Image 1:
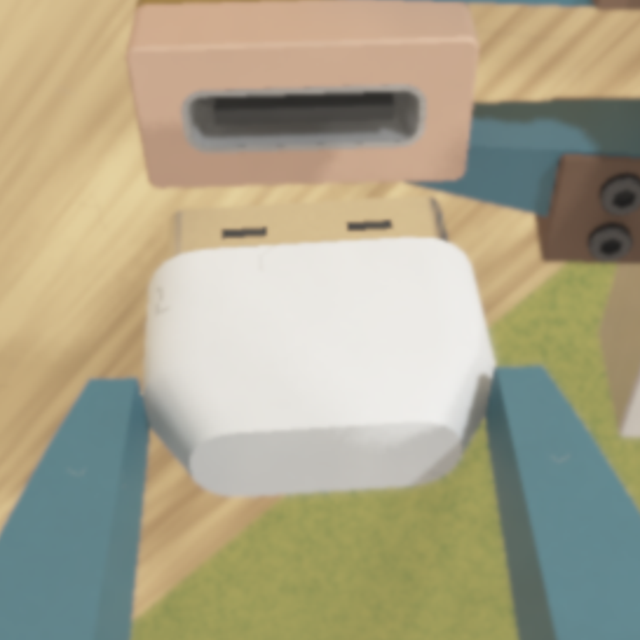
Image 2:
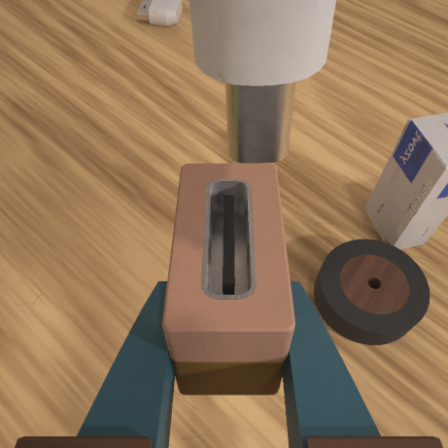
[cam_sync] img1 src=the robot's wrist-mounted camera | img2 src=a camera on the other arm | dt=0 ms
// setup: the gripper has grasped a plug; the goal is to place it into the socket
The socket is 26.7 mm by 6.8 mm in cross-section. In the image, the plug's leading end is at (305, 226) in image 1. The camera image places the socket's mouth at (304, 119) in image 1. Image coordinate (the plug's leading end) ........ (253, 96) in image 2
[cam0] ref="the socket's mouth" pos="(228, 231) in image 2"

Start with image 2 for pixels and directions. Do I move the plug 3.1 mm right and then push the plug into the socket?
Not yet. That move goes the wrong way. Swing the plug's rear end 3° away from the camera, pivoting on its leading end. Shift the plug 3.1 mm left. Then slide it straight in.
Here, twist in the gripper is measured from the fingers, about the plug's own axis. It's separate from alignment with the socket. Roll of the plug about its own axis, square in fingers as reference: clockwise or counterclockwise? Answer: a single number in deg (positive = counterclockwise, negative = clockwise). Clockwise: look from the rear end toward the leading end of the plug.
0
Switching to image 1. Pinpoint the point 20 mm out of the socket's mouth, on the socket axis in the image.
(307, 229)
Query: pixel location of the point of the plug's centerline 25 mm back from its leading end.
(323, 429)
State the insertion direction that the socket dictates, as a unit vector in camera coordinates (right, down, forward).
[-0.02, -0.75, 0.66]
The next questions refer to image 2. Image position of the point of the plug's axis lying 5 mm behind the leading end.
(254, 53)
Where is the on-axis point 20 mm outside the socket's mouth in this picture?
(228, 122)
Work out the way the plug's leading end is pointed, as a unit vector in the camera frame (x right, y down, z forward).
[0.03, 0.58, 0.82]
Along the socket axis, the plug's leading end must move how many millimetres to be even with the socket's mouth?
23.4 mm
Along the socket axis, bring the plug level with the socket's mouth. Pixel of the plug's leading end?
(247, 231)
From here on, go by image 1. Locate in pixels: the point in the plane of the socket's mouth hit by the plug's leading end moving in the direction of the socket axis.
(302, 95)
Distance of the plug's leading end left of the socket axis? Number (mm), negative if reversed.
0.2
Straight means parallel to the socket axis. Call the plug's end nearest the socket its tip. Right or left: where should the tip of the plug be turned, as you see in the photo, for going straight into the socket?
right
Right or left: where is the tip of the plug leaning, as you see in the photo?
left
